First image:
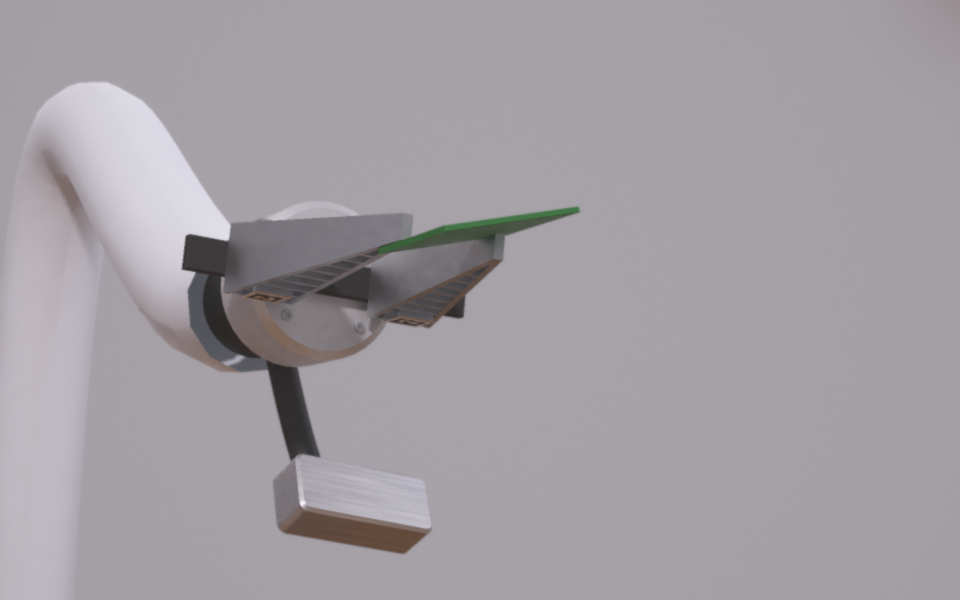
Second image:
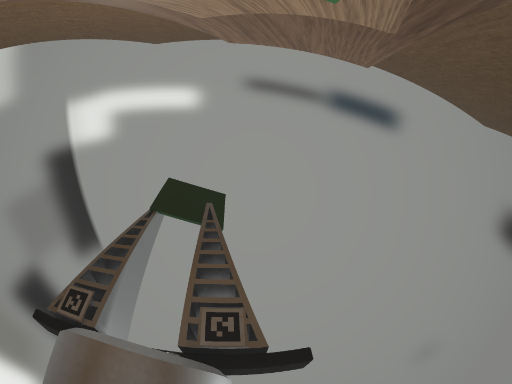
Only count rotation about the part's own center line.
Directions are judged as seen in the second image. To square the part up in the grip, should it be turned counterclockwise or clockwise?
counterclockwise
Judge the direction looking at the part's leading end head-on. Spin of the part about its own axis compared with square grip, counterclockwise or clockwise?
counterclockwise
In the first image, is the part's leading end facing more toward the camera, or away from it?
toward
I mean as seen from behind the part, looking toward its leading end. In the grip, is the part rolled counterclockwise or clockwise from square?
clockwise
